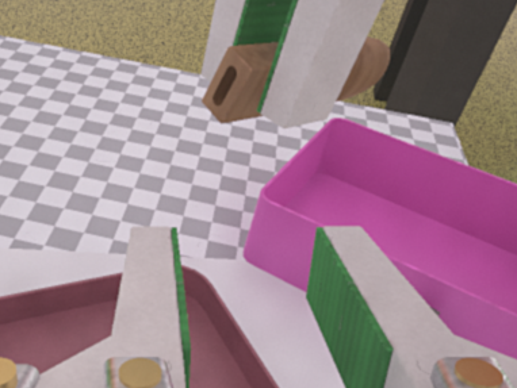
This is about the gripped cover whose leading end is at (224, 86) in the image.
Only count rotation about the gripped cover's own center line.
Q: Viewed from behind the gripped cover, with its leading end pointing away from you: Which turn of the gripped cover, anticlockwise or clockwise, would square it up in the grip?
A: Clockwise
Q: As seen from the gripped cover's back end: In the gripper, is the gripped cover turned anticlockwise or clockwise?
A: Anticlockwise
